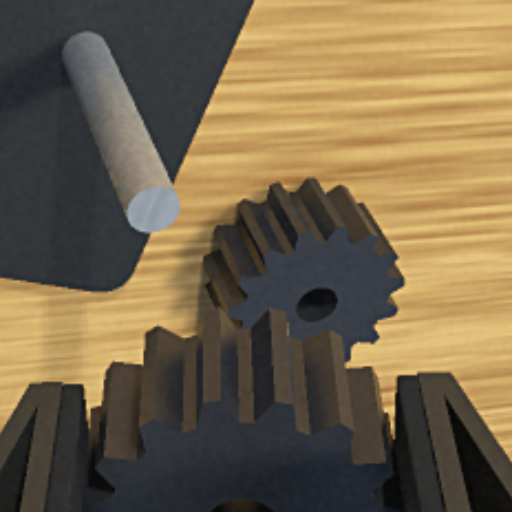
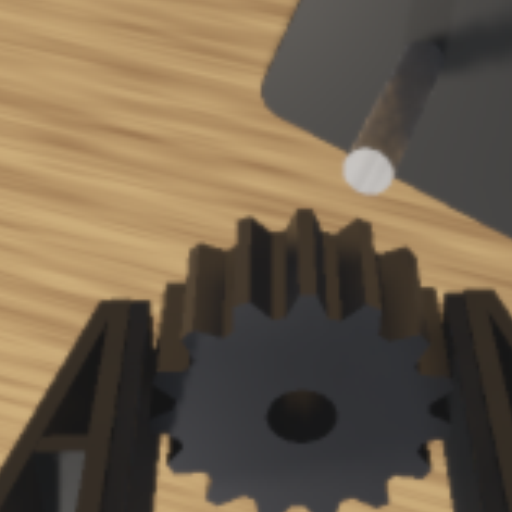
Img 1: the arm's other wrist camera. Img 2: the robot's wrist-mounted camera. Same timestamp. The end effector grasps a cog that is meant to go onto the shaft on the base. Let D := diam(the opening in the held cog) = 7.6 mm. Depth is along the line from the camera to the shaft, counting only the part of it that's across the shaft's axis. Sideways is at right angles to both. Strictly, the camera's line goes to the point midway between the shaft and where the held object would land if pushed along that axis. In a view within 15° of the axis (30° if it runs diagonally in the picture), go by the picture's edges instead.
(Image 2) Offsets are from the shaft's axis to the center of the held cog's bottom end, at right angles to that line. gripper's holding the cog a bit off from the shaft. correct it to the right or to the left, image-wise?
to the left
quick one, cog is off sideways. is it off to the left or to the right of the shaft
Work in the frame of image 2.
to the right
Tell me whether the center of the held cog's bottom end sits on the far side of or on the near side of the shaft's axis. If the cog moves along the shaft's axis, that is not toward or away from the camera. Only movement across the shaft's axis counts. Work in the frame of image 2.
Near side
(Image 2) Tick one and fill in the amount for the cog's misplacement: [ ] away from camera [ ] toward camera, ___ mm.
Toward camera, 0.9 mm
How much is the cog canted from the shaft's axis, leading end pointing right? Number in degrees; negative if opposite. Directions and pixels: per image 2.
-17
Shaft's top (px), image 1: (153, 210)
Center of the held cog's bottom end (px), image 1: (239, 428)
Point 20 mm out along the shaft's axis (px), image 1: (194, 303)
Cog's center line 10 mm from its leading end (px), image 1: (240, 490)
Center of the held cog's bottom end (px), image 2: (299, 325)
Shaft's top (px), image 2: (367, 171)
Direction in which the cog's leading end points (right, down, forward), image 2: [0.00, -0.55, 0.84]
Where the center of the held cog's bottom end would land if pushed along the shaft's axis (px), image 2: (374, 168)
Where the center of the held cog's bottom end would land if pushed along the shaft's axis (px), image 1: (147, 215)
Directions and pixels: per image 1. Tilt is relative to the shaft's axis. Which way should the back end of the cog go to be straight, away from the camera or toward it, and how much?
Away from the camera, 10 degrees.
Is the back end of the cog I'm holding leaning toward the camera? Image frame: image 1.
Yes.
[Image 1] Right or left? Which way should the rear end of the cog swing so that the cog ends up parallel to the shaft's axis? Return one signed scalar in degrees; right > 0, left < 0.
14
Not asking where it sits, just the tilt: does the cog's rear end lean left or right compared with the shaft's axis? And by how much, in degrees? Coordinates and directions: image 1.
14° left
